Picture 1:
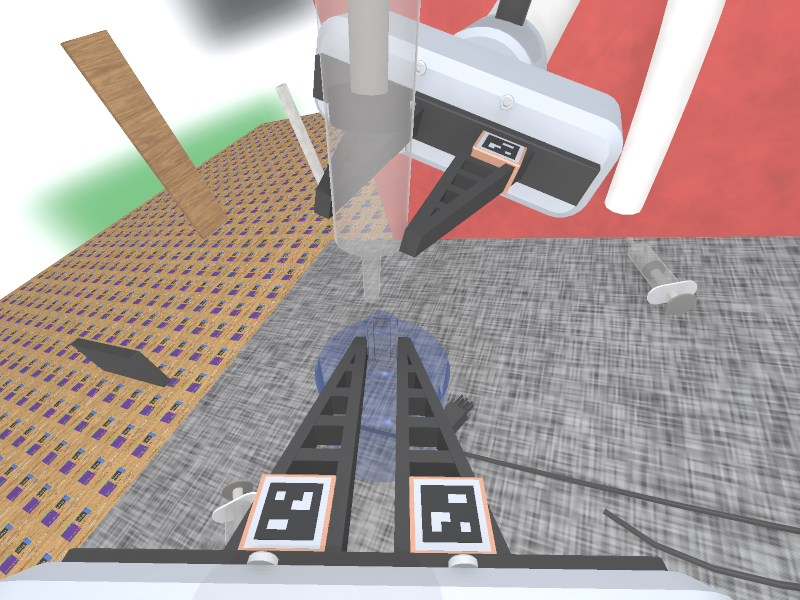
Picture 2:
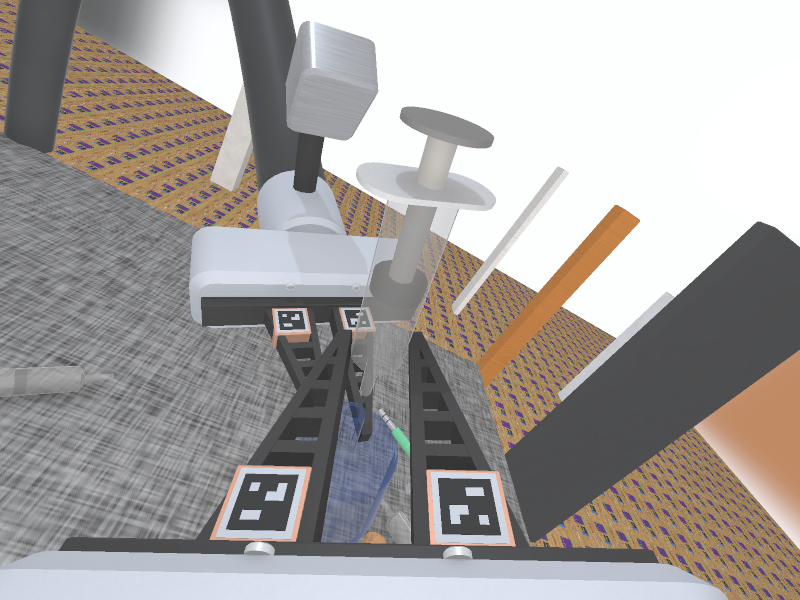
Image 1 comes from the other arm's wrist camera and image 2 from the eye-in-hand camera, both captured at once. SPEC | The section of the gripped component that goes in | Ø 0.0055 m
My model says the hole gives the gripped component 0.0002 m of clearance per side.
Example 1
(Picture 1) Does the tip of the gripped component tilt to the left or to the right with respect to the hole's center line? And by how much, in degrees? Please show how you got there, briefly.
Tip at (371, 298)
50 mm back along its center line: (369, 123)
If it were straight, that would be at (363, 126)
The difference has a component of 5.9 px to the right
At about 4.64 px/mm, that's 5.9 / 4.64 = 1.3 mm
Its tail end leans asin(1.3 / 50) = 1° that way, so its tip points to the left
Answer: left, 1 degree
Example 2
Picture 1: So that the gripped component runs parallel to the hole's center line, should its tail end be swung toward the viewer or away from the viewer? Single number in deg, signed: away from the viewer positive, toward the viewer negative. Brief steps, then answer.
If it were straight, the gripped component would be seen about 47° from end-on
It's seen about 50° from end-on
Its tail end leans 50 - 47 = 3° away from the viewer, so its tip points toward the viewer
Answer: -3
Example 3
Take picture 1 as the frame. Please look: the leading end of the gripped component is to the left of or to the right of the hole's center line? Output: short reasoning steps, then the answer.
Tip at (371, 298), hole at (381, 321)
Gap along the axis ≈ 11.0 mm
Pushed straight in, it lands at (372, 322)
Its miss has a component of 9.1 px to the left
Scale that way ≈ 3.1 px/mm
Offset = 9.1 / 3.1 = 2.9 mm
Answer: left
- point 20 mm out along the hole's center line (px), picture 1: (380, 273)
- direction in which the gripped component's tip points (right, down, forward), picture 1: [-0.04, 0.76, 0.65]
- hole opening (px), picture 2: (353, 411)
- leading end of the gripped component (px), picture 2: (365, 391)
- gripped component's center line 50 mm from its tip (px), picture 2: (395, 292)
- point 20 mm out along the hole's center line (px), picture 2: (363, 377)
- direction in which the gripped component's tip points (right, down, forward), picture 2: [-0.25, 0.77, 0.59]
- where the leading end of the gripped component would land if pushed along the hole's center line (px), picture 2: (359, 409)
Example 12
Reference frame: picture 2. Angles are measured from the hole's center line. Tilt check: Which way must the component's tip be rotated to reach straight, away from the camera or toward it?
The tip must be rotated 3° toward the camera.
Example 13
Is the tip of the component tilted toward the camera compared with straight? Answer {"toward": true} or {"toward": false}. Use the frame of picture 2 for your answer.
{"toward": false}
